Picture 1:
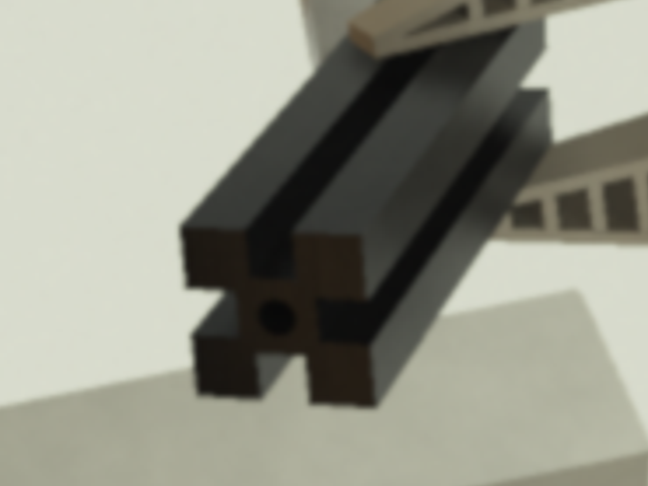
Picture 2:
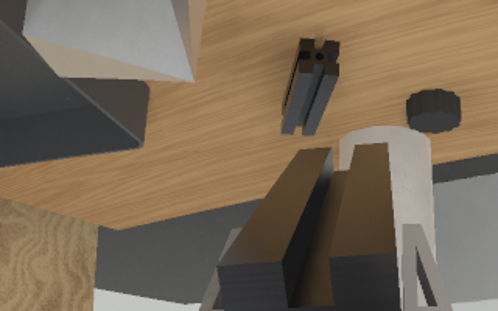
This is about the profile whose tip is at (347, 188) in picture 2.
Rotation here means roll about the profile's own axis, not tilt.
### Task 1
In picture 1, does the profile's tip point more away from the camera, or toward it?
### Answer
toward

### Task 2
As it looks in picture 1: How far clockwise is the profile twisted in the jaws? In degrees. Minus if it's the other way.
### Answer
3

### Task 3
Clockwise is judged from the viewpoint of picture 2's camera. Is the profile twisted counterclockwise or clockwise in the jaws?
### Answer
counterclockwise

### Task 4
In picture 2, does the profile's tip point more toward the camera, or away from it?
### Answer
away
